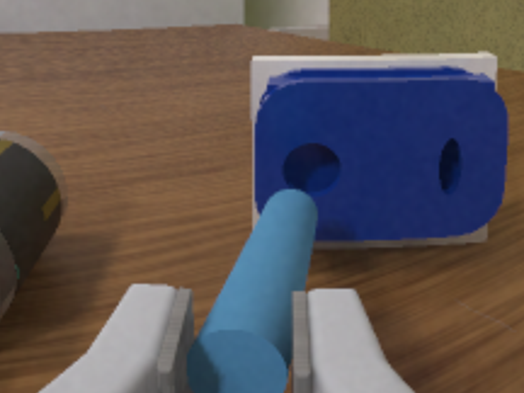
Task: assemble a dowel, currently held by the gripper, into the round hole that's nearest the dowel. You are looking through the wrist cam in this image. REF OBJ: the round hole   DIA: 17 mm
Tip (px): (290, 214)
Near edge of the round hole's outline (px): (312, 143)
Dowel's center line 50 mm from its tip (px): (267, 282)
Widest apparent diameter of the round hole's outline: 59 px
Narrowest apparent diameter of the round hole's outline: 54 px
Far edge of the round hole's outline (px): (312, 197)
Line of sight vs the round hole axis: 18°
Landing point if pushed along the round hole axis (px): (292, 174)

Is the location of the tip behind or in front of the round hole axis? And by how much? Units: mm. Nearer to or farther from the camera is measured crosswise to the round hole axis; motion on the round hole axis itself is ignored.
Behind, 1 mm

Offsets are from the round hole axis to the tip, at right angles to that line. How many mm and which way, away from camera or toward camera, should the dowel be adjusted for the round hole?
1 mm toward the camera.

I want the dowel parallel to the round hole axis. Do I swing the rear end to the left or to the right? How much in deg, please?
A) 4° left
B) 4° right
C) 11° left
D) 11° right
B

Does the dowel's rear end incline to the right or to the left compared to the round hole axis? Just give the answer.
Left

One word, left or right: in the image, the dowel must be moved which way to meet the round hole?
right

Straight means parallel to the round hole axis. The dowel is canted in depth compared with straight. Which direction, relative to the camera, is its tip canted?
Away from the camera

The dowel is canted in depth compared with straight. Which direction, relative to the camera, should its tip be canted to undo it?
Toward the camera
